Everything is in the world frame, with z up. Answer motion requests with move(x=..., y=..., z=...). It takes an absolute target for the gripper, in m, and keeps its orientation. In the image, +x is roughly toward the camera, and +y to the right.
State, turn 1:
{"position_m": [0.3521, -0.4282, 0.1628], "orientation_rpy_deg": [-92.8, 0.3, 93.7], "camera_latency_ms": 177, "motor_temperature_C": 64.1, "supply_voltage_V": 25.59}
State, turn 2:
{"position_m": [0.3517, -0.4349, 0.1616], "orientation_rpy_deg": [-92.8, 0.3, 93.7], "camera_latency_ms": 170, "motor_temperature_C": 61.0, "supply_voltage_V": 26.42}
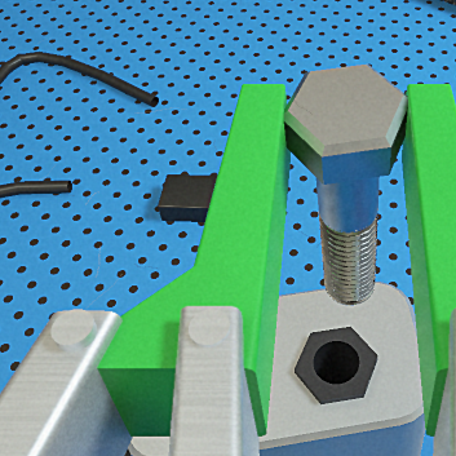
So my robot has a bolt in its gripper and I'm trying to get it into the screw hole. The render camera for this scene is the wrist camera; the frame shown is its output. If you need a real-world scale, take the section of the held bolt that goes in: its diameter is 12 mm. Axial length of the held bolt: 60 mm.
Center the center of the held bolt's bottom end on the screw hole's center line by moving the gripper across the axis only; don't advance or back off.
move(x=0.3527, y=-0.4385, z=0.1616)
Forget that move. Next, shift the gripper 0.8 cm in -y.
move(x=0.3517, y=-0.4429, z=0.1616)
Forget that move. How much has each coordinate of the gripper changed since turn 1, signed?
[-0.0004, -0.0067, -0.0012]
